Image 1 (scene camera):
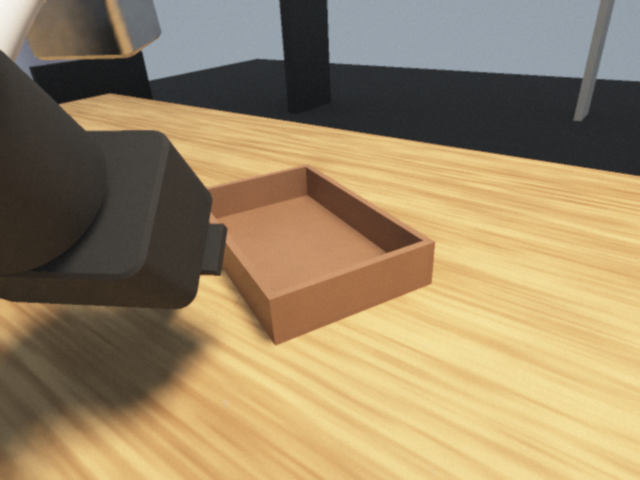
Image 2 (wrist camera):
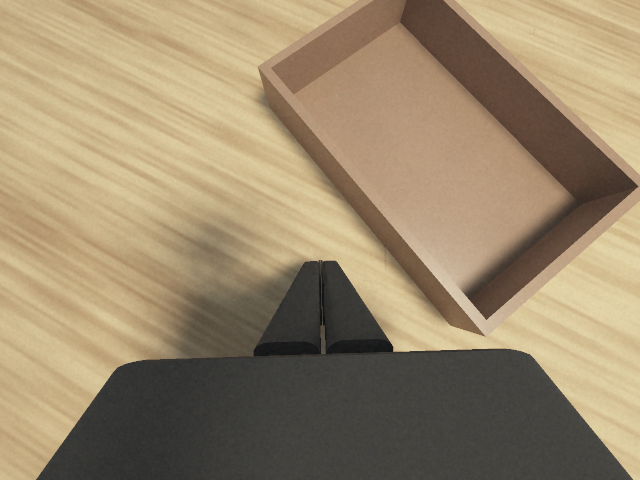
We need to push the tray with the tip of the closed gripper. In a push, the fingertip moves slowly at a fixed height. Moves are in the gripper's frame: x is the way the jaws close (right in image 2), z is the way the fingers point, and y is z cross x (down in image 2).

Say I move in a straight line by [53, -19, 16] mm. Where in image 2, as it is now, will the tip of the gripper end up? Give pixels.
[441, 203]

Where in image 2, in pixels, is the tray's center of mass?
[428, 147]

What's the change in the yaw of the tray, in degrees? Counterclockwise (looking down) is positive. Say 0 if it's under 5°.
19

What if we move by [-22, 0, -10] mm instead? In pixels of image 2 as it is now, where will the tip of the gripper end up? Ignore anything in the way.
[264, 281]
